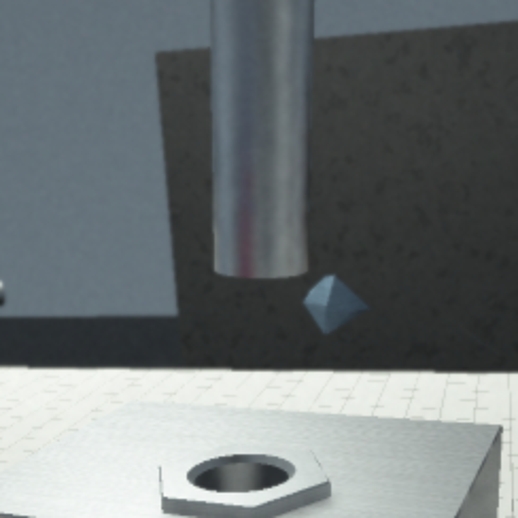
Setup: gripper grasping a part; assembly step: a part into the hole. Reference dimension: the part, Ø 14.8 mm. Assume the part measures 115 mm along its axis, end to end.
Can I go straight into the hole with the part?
Not yet. Tilt the part's top 3° to the left, pivoting on its tip. Move the part 5.2 mm to the left and 1.1 mm toward the viewer. Then guide it straight in.
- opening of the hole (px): (241, 472)
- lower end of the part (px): (261, 269)
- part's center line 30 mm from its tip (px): (261, 56)
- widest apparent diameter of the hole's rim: 95 px
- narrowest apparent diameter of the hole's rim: 33 px
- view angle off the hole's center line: 70°
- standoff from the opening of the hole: 33.4 mm
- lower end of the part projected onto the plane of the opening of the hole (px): (270, 468)
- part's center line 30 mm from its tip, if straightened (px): (250, 57)
